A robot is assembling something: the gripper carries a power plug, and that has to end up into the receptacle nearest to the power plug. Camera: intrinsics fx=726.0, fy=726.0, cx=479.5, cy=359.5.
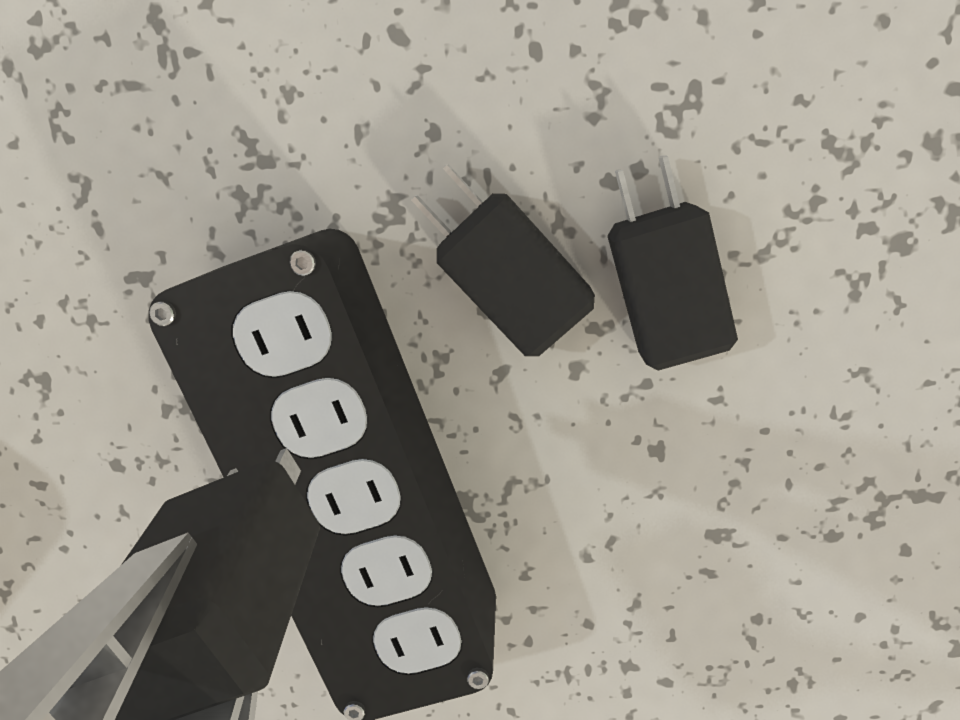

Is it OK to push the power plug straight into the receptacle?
Not yet. Tilt the power plug's tail end 3° to the left and 7° toward the top of the picture, pivoting on its tip. Roll it 4° clockwise, as seen from its tail end. Move the power plug 0.9 mm to the right and 3.6 mm toward the bottom of the picture. Then push it straight in.

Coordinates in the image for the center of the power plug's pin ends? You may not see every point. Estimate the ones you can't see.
(266, 469)

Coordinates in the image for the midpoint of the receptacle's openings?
(318, 418)

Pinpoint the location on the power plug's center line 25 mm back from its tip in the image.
(230, 540)

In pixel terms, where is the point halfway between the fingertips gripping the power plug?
(201, 596)

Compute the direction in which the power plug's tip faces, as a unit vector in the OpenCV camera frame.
[0.00, -0.40, 0.92]

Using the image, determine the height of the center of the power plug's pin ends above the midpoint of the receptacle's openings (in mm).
40.7

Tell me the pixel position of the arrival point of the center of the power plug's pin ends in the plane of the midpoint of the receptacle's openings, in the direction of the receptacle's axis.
(314, 406)
